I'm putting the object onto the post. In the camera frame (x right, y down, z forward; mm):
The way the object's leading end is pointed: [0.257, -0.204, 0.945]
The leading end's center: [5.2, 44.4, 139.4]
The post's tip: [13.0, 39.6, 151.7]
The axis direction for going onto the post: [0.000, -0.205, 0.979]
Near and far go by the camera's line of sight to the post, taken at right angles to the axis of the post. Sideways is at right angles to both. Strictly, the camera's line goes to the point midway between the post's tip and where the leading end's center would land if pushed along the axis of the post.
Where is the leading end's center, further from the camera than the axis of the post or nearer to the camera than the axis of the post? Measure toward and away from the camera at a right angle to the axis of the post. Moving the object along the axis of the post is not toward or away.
Further
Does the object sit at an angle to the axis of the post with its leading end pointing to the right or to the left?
Right
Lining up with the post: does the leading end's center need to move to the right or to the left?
Right
